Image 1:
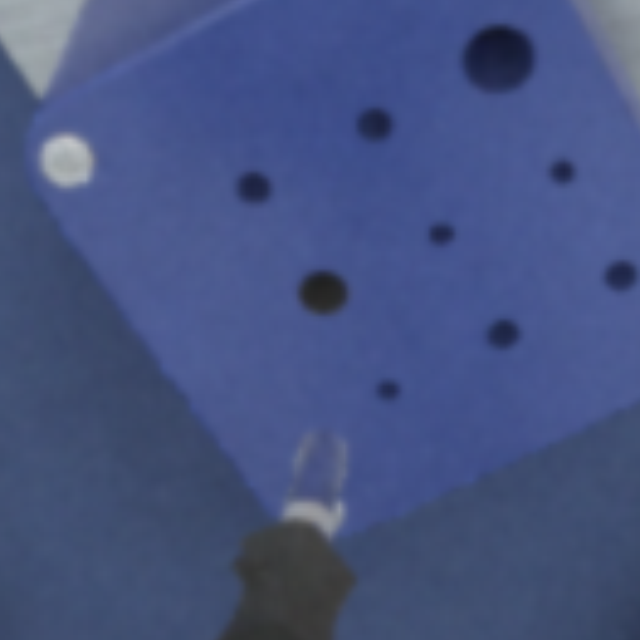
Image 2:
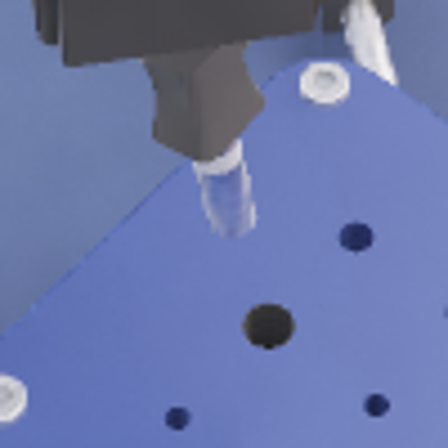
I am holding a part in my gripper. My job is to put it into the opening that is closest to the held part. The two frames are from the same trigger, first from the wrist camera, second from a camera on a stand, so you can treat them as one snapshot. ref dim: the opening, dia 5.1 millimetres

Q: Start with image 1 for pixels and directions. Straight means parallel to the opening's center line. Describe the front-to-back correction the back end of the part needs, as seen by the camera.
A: Leaning toward the camera
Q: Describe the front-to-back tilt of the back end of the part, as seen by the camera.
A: Leaning away from the camera
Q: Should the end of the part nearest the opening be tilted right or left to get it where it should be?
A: left
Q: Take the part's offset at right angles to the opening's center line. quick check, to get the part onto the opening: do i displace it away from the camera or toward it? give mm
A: toward the camera, 3.6 mm
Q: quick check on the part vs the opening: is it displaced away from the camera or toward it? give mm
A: away from the camera, 3.6 mm
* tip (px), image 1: [324, 447]
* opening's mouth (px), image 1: [323, 293]
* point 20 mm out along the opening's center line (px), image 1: [321, 404]
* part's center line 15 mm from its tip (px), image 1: [298, 563]
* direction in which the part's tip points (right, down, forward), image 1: [0.15, -0.49, 0.86]
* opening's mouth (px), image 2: [268, 325]
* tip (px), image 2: [232, 220]
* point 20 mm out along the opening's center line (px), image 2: [269, 216]
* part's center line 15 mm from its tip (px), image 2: [208, 115]
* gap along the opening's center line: 21.6 mm
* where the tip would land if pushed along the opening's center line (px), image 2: [234, 338]
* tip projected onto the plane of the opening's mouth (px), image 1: [325, 324]
